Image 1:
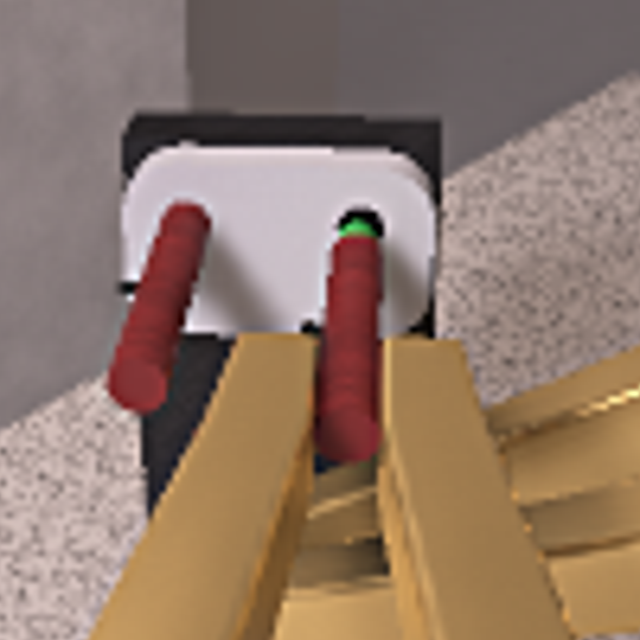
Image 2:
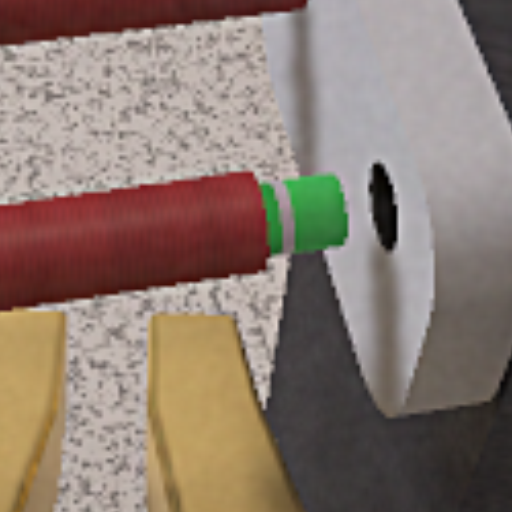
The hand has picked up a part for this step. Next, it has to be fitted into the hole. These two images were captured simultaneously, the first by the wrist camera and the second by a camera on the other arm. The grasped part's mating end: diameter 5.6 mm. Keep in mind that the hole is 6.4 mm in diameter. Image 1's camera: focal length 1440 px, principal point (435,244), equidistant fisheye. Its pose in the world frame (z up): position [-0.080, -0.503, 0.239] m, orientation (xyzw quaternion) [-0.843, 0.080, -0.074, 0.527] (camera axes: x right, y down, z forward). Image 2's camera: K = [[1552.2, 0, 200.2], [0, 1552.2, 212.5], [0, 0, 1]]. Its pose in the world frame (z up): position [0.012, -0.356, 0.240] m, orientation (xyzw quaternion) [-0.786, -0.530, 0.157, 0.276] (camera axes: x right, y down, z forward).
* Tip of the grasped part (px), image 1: (357,238)
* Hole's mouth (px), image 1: (360,228)
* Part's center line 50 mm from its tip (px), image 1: (347,423)
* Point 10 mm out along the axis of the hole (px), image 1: (358,258)
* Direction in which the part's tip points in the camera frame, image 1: [-0.03, -0.43, 0.90]
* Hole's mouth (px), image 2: (383,207)
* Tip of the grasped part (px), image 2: (337,209)
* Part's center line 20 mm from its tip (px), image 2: (72,247)
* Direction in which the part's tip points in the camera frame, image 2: [0.98, -0.14, 0.16]
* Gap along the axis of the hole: 3.5 mm
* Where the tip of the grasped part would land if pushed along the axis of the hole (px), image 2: (382,203)
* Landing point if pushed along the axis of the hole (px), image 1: (358,228)
